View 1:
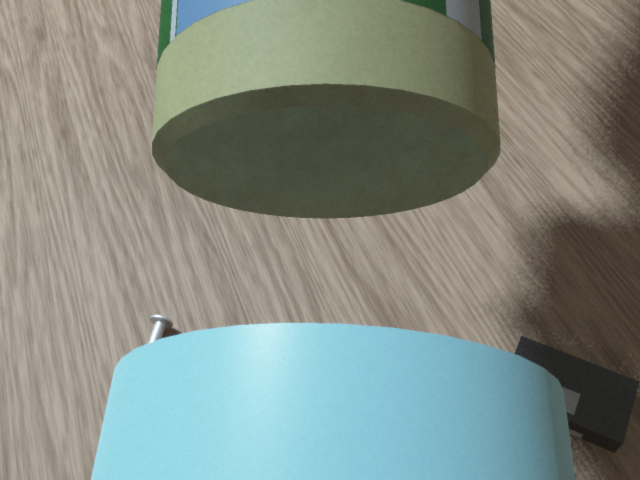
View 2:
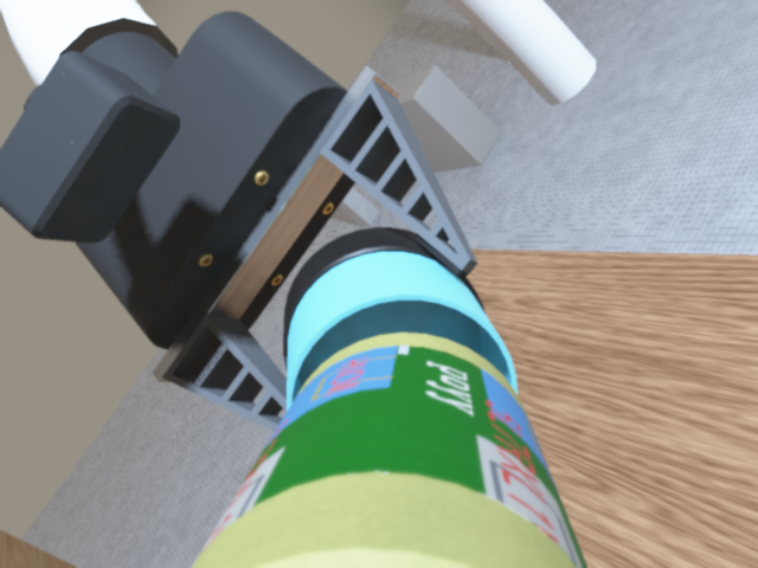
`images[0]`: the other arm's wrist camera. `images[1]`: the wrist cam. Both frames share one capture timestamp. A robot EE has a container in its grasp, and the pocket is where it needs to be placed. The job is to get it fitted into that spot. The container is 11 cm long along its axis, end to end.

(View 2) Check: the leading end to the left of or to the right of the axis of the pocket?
Left
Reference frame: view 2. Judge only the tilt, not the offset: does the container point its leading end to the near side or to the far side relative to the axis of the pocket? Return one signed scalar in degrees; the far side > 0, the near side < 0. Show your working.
Leading end at (407, 452)
30 mm back along its center line: (402, 512)
If it were straight, that would be at (430, 540)
The difference has a component of 30.7 px to the near side
At about 4.43 px/mm, that's 30.7 / 4.43 = 6.9 mm
Its back end leans asin(6.9 / 30) = 13° that way, so its leading end points to the far side
Answer: 13
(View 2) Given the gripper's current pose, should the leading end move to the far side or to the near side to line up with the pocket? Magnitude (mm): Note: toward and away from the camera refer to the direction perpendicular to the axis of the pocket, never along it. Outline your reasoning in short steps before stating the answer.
View 2: leading end at (407, 452), pocket at (403, 403)
View 1: leading end at (325, 176), pocket at (335, 400)
Let g be the gap along the axis, d the offset away from view 2's camera, and s the offset to the right in view 2
s ≈ -2.2 mm
In view 2 it looks 10.6 mm out along the axis: 0.5 g + 0.87 d + 0.01 s = 10.6
In view 1 it looks 35.7 mm out along the axis: 0.97 g - 0.19 d - 0.15 s = 35.7
Solving: g = 34.9 mm, d = -7.9 mm
Answer: Far side, 7.9 mm
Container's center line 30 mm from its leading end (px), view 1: (325, 14)
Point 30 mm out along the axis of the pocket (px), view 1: (342, 225)
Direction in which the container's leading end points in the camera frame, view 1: [0.00, 0.97, -0.24]
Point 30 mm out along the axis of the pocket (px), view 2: (420, 465)
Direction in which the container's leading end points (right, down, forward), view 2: [0.07, -0.14, 0.99]
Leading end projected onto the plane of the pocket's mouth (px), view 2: (389, 381)
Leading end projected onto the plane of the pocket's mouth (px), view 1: (313, 386)
